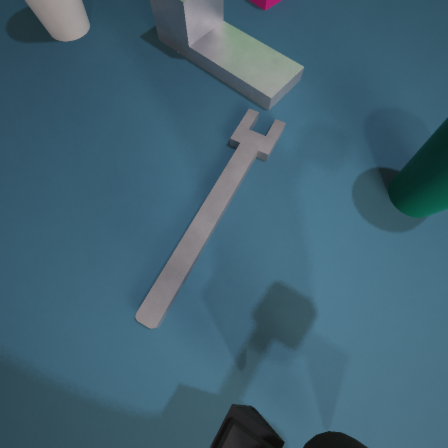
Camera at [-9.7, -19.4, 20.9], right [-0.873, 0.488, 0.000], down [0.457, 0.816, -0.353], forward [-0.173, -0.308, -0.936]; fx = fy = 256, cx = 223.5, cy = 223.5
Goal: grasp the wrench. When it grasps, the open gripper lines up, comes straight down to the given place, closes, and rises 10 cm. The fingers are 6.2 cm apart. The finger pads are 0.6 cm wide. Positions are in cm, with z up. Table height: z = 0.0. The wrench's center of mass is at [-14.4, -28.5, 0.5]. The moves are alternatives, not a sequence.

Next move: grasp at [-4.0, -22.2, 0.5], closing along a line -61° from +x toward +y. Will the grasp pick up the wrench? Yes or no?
No

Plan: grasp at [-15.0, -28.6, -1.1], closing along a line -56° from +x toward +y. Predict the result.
A finger hits the table on the way in.

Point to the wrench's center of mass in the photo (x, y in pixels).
[220, 197]

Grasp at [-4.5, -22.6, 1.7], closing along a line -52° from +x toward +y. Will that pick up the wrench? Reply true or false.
false
